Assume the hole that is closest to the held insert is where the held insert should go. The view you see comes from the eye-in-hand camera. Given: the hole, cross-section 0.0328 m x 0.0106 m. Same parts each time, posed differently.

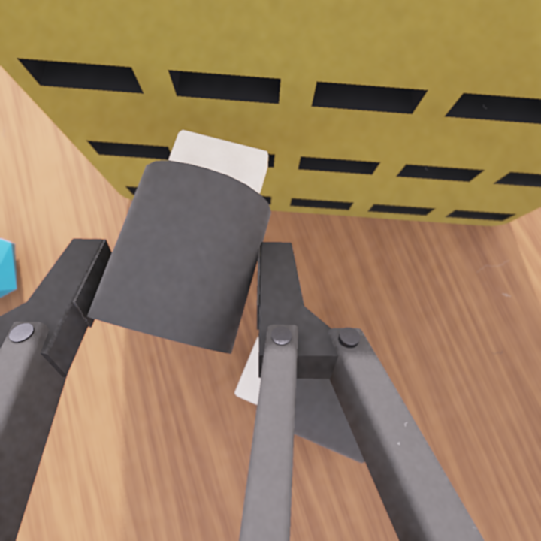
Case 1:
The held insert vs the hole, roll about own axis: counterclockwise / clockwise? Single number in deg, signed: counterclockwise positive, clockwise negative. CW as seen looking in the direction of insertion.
0

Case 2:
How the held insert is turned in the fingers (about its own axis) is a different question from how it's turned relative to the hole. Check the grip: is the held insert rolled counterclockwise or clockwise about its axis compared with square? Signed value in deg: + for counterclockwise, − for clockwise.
0

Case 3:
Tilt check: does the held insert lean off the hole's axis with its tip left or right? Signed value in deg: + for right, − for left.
11

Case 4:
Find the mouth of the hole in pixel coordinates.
[226, 87]

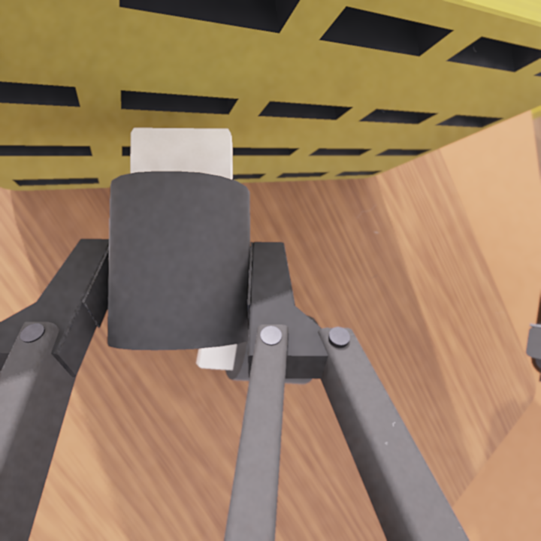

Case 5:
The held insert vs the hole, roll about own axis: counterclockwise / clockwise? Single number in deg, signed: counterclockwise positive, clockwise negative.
21

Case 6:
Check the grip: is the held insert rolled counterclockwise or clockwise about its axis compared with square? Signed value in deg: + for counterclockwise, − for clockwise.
-1

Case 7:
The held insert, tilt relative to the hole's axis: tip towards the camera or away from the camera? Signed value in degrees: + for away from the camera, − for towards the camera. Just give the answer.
4

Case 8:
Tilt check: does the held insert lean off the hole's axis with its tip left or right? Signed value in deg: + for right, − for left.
8

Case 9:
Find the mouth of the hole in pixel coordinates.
[180, 103]

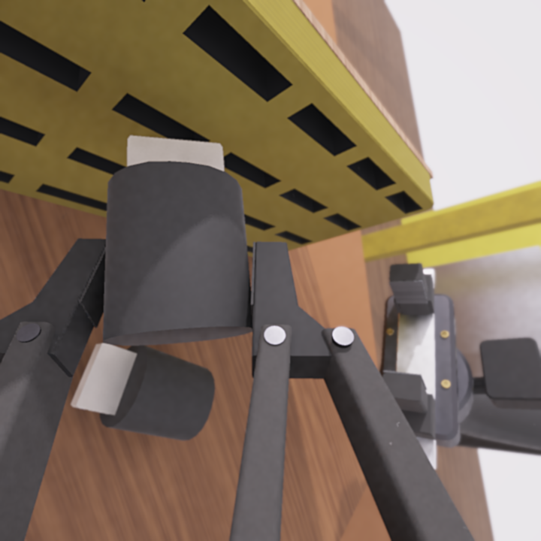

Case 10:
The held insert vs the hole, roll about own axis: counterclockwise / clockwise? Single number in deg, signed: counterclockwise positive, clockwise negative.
33

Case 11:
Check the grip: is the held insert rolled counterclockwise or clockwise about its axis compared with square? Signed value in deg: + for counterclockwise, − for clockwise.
-14

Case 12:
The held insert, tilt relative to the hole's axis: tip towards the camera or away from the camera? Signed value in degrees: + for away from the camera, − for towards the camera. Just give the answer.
3

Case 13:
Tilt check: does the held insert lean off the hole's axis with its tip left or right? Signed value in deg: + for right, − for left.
-3

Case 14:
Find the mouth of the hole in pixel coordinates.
[164, 126]

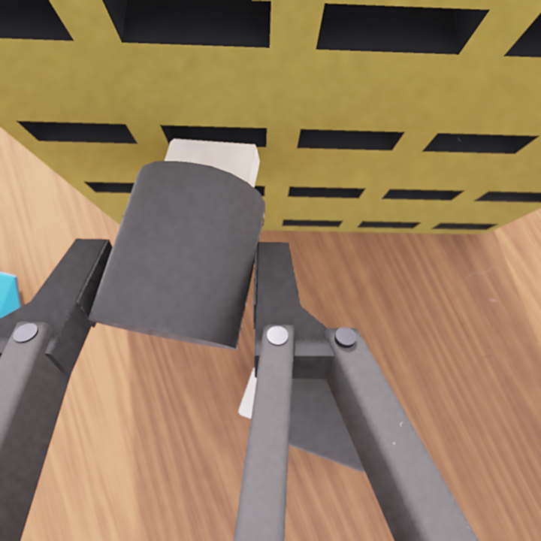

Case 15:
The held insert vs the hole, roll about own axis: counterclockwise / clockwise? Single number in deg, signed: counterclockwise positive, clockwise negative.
9

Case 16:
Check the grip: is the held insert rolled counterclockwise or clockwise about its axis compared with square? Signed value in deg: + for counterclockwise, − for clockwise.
9

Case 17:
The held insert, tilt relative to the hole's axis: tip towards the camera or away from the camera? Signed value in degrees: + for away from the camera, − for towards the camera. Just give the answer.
3

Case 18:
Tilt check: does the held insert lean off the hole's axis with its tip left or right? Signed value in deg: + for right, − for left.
10

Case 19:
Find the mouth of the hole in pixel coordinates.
[215, 136]

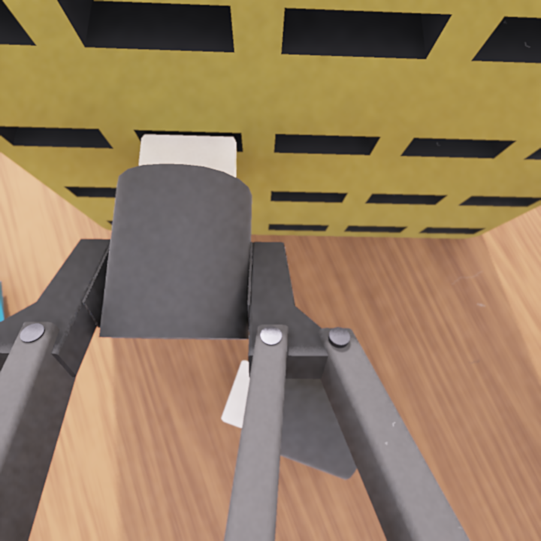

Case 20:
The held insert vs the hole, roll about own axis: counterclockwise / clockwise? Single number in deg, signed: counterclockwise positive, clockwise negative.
0

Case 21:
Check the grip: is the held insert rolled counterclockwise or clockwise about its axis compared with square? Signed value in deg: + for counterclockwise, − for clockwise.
0

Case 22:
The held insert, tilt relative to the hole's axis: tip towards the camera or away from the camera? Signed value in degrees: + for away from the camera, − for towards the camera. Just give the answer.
0

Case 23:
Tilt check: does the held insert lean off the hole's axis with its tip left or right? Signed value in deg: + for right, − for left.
0

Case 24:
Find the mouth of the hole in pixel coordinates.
[191, 141]
